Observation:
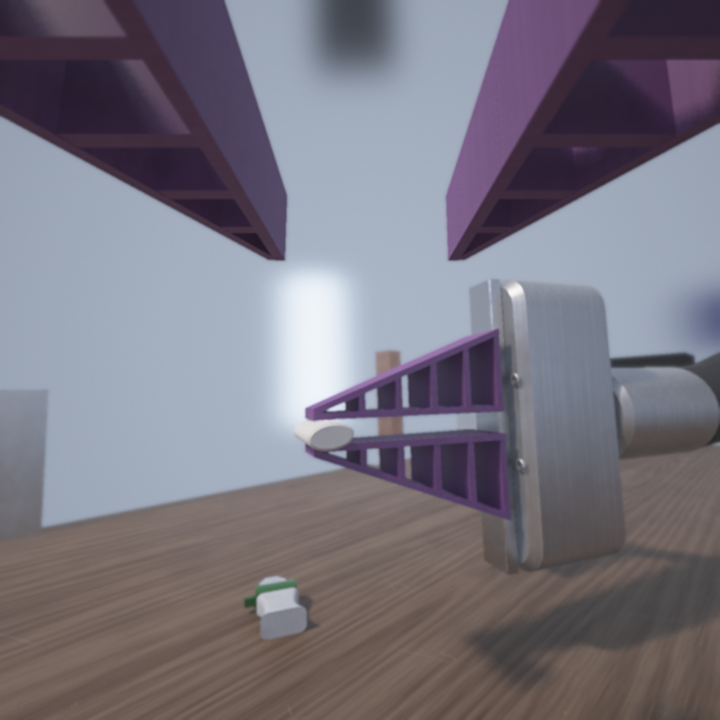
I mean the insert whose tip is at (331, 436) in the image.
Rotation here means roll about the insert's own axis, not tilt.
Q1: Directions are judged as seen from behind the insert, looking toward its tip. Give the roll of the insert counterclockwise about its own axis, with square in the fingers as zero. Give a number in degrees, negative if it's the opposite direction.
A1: -7
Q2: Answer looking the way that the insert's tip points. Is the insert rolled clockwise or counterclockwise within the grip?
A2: Clockwise
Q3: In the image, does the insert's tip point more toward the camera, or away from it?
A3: Toward
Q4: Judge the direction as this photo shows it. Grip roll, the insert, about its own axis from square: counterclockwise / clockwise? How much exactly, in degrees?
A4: Counterclockwise, 7°
